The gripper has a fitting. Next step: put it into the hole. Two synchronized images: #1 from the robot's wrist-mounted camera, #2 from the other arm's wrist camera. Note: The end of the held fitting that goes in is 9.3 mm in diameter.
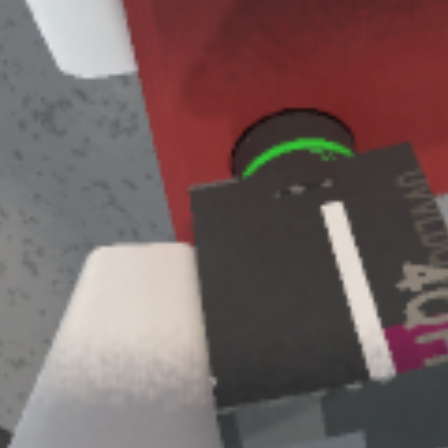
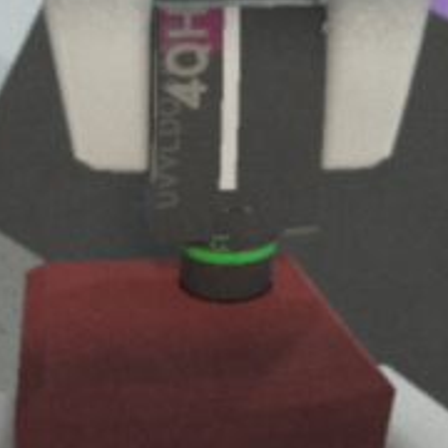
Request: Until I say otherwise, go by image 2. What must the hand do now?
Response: It's lined up and straight, so guide it straight in.
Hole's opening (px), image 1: (293, 158)
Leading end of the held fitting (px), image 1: (293, 159)
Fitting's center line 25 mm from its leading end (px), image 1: (356, 391)
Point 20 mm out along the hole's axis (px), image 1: (339, 334)
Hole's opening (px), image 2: (225, 282)
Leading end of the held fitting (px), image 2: (225, 281)
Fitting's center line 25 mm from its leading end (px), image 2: (235, 34)
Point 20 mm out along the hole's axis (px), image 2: (234, 88)
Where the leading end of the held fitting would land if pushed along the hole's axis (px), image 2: (225, 282)
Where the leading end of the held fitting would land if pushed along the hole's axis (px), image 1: (293, 158)
